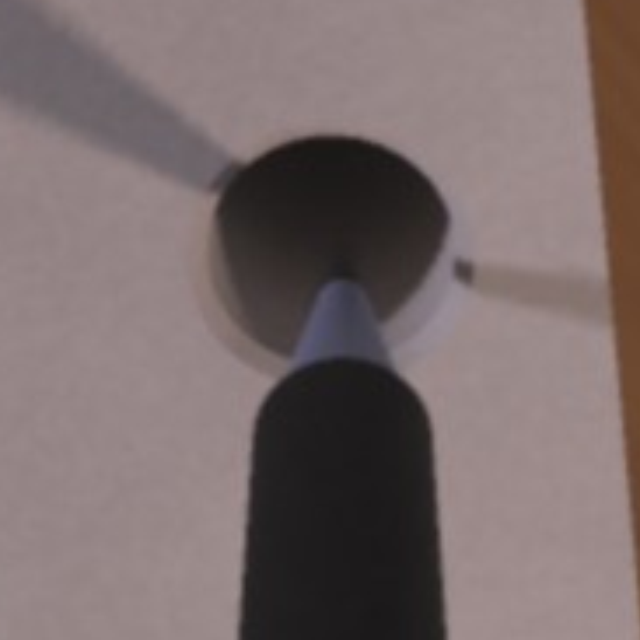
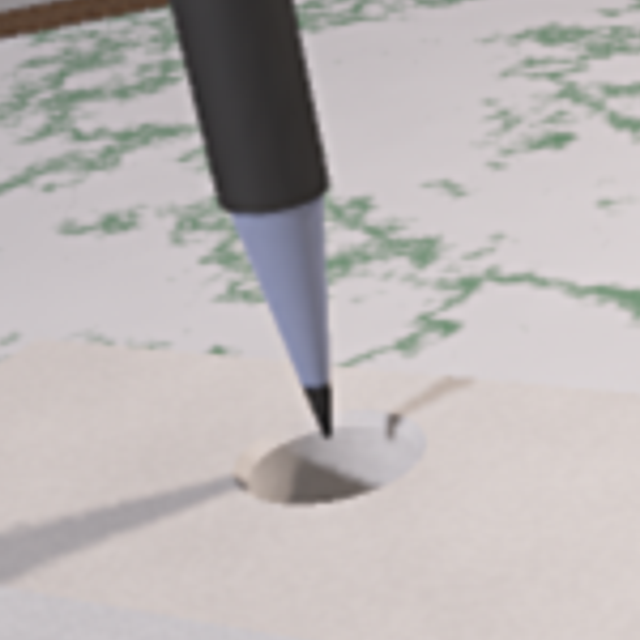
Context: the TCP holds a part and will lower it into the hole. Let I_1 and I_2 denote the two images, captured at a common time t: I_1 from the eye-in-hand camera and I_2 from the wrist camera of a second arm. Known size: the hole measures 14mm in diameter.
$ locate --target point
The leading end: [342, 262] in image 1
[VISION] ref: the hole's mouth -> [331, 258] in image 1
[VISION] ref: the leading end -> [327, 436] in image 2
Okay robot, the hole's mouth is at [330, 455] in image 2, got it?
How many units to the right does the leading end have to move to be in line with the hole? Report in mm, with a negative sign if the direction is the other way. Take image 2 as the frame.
-0.2

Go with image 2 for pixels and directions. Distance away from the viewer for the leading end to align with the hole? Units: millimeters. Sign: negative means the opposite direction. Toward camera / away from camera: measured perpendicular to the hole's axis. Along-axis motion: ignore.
-0.7

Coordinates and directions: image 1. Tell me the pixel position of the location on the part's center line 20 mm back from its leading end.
[342, 437]

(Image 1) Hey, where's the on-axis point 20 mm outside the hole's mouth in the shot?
[329, 431]

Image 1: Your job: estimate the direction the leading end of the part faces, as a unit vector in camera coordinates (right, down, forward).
[0.00, -0.25, 0.97]

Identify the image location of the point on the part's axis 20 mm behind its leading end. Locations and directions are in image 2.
[275, 196]

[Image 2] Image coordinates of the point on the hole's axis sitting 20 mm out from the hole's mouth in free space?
[277, 218]

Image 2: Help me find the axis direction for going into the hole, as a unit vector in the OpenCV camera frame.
[0.13, 0.82, 0.56]

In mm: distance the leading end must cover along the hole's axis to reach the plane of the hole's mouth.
1.4 mm

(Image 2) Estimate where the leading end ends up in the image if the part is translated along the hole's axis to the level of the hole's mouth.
[331, 451]

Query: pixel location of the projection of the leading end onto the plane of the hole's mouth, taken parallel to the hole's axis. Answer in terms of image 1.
[342, 252]
